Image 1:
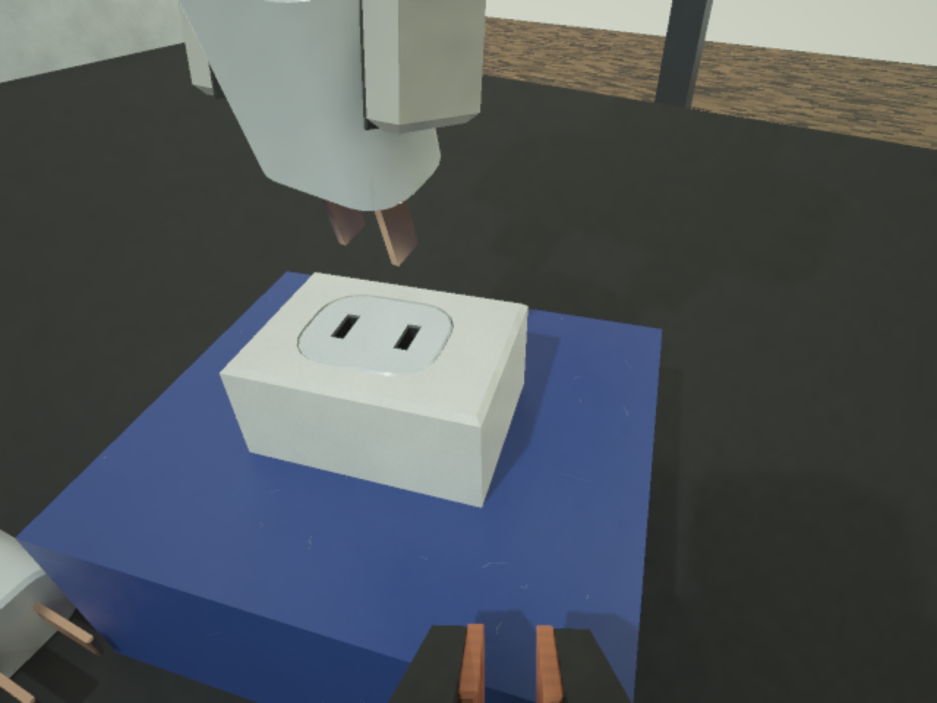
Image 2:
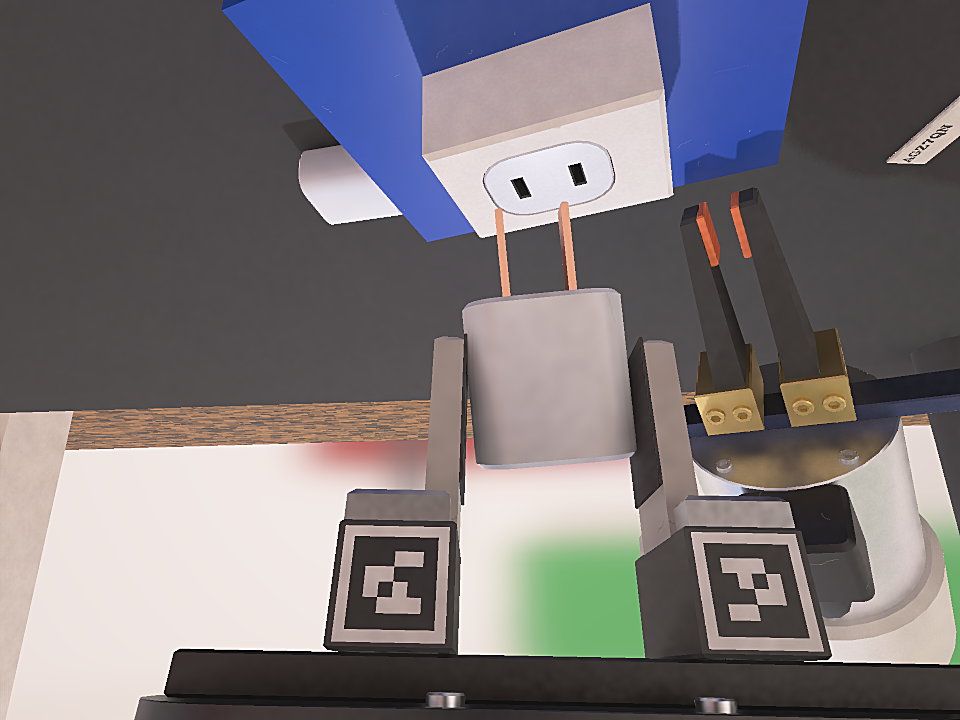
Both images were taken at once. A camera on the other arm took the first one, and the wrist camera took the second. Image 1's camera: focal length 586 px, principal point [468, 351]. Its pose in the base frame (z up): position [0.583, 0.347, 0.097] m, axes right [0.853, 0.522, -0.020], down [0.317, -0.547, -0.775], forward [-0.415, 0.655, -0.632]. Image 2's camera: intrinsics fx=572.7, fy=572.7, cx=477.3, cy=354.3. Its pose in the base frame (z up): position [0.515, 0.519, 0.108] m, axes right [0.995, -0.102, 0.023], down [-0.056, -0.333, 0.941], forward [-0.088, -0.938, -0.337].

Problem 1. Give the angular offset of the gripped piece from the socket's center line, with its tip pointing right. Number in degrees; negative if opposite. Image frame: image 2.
-2

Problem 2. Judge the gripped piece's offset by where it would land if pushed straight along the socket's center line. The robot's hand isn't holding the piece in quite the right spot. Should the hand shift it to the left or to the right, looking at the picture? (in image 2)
It should shift it to the right.

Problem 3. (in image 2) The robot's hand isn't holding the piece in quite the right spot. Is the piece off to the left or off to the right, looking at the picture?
It's off to the left.

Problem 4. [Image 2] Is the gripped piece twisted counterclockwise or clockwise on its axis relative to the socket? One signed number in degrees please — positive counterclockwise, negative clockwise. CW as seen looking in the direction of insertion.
-17

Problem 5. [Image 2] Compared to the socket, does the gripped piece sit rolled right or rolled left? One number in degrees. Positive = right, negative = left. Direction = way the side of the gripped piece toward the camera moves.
17

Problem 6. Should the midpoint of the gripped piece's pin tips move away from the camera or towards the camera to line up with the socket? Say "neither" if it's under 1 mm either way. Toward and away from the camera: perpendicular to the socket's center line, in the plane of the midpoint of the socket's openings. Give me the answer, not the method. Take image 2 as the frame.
Away

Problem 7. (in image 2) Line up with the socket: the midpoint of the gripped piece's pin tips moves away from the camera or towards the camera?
Away

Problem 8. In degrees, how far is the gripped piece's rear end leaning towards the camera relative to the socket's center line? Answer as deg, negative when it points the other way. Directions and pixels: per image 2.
-16
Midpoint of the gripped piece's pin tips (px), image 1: [378, 244]
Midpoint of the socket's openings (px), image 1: [376, 331]
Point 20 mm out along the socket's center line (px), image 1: [362, 235]
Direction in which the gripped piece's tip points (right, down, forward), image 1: [0.13, 0.58, 0.80]
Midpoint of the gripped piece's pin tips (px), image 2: [530, 209]
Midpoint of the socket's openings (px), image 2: [549, 181]
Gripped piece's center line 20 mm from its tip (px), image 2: [540, 309]
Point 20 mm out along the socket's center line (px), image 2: [555, 262]
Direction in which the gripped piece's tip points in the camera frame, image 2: [-0.09, -0.99, 0.07]
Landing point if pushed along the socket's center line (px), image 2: [527, 156]
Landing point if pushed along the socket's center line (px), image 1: [386, 301]
